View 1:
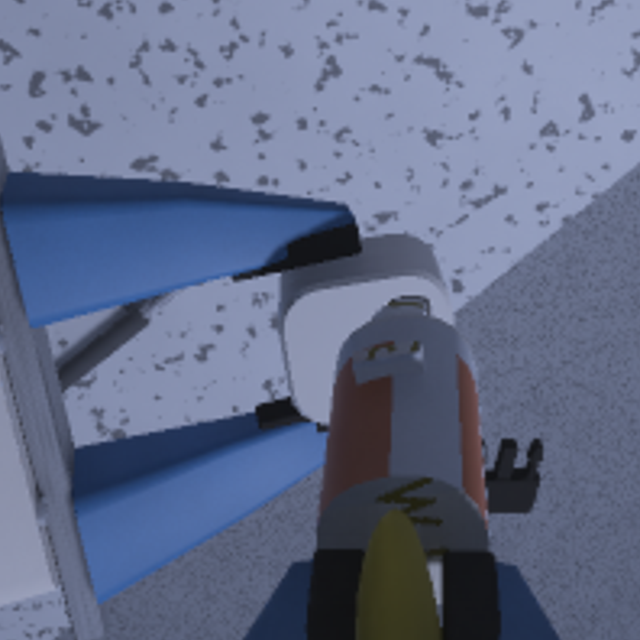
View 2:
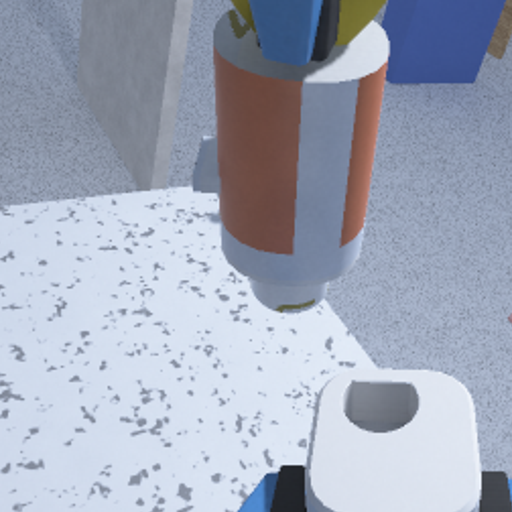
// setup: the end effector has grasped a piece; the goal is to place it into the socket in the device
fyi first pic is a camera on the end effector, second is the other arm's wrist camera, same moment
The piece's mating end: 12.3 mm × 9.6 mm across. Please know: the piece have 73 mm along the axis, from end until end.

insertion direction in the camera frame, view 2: [-0.02, 0.86, 0.52]
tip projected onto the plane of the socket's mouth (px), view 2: [299, 405]
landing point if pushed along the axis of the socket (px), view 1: [390, 259]
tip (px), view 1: [407, 330]
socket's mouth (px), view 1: [409, 330]
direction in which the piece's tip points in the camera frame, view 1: [0.00, -0.39, 0.92]

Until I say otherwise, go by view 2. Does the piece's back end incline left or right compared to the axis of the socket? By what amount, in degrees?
right, 5.8 degrees

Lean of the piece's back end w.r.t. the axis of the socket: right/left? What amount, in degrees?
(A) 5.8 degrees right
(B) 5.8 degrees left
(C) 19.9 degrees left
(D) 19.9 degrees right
A

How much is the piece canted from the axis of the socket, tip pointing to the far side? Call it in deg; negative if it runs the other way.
8.9

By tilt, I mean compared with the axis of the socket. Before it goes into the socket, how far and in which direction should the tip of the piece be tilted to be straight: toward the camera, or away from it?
8.9° toward the camera
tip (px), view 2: [290, 284]
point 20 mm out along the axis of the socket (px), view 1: [422, 385]
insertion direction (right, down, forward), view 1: [-0.13, -0.26, 0.96]
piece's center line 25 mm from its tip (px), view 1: [405, 439]
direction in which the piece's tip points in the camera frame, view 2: [-0.13, 0.77, 0.63]
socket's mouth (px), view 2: [380, 400]
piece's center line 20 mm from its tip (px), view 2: [295, 188]
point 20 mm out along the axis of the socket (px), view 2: [380, 317]

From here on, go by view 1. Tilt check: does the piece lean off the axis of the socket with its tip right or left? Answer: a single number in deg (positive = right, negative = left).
8.7

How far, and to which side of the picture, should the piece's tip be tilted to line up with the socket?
8.7° to the left

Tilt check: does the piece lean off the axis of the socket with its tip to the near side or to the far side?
near side

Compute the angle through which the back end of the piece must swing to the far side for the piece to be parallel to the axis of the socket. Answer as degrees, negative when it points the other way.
-6.1
